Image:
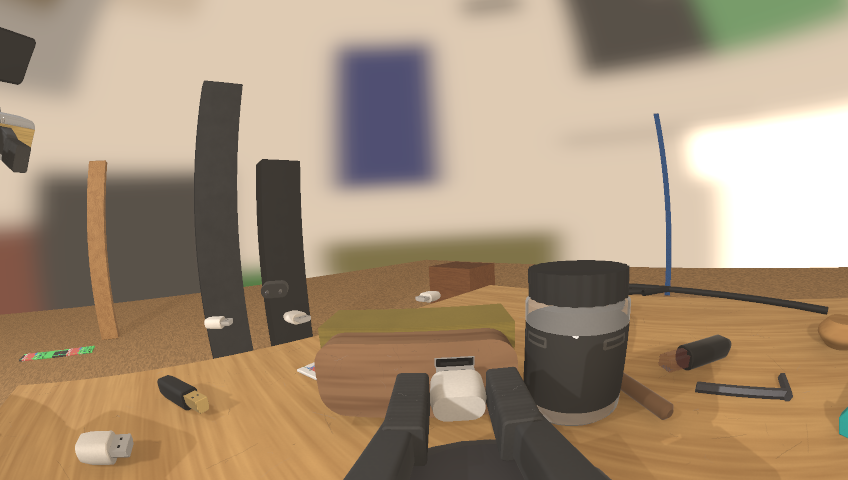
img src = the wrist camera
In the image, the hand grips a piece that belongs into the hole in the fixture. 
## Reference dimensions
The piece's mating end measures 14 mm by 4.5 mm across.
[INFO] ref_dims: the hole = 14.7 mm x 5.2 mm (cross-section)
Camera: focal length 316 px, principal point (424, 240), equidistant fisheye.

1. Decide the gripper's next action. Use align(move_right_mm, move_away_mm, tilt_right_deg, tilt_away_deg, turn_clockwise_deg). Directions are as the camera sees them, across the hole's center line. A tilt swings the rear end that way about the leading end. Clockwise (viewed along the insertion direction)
align(0.2, -0.1, 0, 0, 0)

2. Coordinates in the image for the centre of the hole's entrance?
(454, 364)

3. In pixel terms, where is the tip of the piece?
(454, 371)

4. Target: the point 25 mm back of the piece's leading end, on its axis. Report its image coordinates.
(458, 406)

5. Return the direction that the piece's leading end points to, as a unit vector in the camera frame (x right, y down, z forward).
[0.04, -0.04, 1.00]

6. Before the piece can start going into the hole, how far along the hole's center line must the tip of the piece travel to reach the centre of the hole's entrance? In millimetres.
6.2 mm

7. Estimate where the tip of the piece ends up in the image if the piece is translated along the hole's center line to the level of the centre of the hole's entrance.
(454, 364)
